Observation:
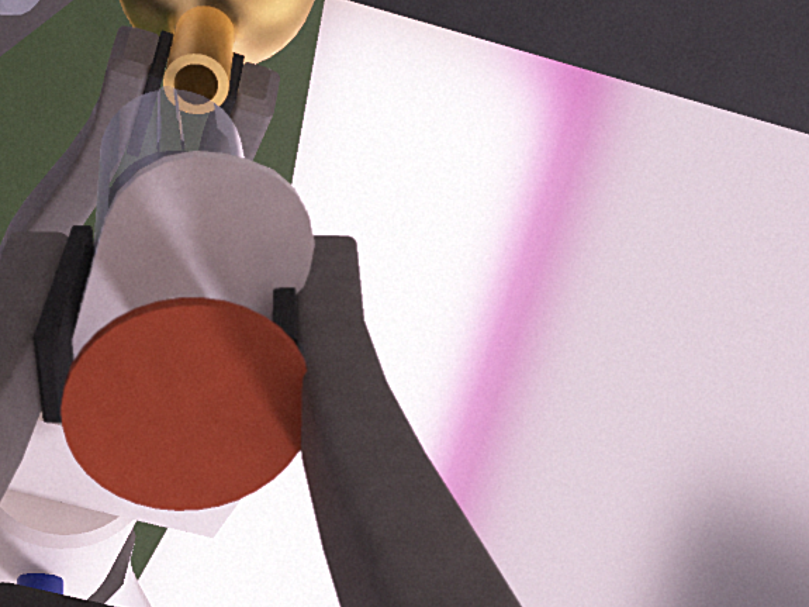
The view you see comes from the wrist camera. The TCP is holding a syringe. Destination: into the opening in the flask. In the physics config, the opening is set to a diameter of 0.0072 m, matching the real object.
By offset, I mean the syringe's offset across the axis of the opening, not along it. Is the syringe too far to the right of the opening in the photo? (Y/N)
N

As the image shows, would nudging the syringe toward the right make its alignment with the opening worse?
No

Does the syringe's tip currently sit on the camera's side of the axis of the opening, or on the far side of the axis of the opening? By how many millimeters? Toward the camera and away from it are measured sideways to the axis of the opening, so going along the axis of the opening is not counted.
far side, 1.1 mm

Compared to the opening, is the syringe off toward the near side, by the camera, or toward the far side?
Toward the far side, 1.1 mm.

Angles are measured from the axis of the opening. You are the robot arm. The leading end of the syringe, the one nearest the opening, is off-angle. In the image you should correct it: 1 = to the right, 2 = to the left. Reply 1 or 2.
1

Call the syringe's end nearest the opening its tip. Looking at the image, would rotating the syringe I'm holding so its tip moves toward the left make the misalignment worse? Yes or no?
Yes

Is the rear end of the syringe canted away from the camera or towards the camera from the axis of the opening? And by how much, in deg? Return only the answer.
towards, 5 deg

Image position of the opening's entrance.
[196, 84]

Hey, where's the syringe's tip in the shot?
[167, 95]

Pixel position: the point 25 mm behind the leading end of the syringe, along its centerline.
[171, 160]

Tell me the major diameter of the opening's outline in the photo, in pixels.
45 px

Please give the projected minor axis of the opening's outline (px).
40 px

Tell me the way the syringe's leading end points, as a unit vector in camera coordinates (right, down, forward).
[-0.11, -0.46, 0.88]

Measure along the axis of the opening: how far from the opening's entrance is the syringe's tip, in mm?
4.0 mm

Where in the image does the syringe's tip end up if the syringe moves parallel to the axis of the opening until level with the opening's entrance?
[169, 85]

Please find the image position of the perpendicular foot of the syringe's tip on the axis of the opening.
[194, 94]
